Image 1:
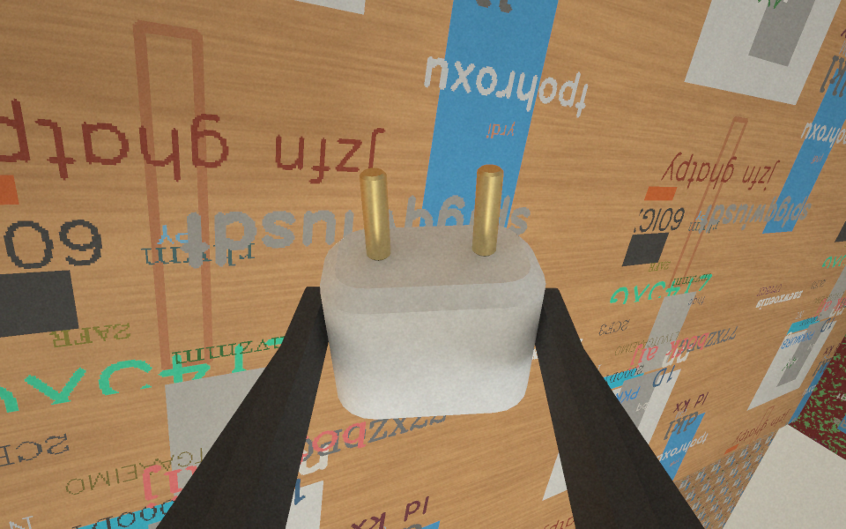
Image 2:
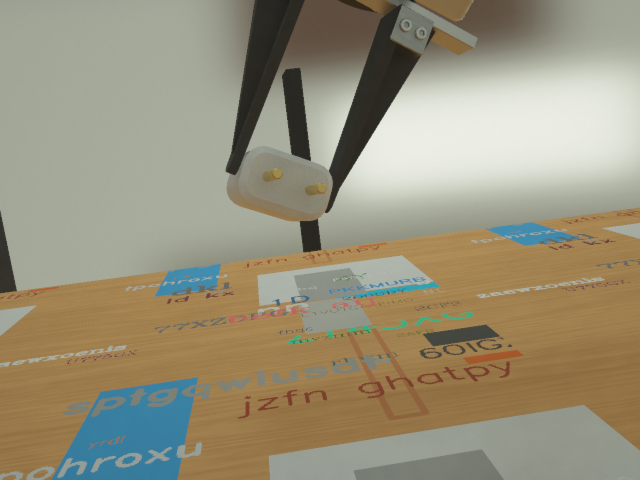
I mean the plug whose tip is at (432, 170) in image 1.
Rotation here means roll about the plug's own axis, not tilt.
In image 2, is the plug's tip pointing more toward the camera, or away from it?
Toward
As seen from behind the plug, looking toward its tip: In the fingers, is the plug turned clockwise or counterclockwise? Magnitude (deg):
Clockwise, 4.6°
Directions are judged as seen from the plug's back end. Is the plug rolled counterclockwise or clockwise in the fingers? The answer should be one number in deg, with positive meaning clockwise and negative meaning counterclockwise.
4.6
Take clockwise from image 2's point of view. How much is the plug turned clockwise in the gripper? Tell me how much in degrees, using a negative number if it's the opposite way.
-4.6
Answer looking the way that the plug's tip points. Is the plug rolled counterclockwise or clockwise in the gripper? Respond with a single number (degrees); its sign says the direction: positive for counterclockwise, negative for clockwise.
-4.6
